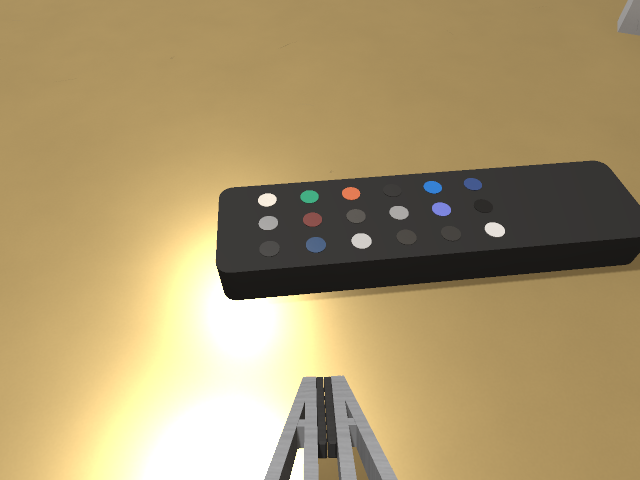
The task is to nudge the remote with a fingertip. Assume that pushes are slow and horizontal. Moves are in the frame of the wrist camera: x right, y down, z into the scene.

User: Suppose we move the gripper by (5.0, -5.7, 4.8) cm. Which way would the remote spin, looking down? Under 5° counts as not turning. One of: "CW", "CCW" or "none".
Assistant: none
